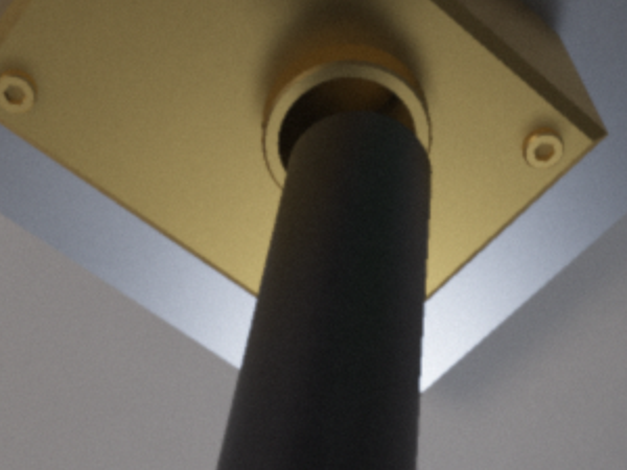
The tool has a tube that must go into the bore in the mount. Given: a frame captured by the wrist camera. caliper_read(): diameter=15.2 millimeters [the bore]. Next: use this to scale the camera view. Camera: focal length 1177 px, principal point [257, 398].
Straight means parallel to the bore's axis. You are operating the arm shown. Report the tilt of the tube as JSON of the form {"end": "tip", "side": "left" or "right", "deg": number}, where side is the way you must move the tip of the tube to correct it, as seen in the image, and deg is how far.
{"end": "tip", "side": "left", "deg": 8}

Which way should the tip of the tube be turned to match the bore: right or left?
Left

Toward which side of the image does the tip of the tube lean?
Right

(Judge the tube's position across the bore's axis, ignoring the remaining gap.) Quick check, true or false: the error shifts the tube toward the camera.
True

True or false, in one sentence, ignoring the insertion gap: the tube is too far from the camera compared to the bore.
False, it is not too far from the camera.

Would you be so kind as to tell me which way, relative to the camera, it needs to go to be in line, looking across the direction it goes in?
Away from the camera

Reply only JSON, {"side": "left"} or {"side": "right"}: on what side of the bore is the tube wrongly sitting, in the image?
{"side": "right"}

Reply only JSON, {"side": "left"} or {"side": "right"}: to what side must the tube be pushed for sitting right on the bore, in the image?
{"side": "left"}

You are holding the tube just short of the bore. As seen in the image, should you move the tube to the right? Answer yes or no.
No
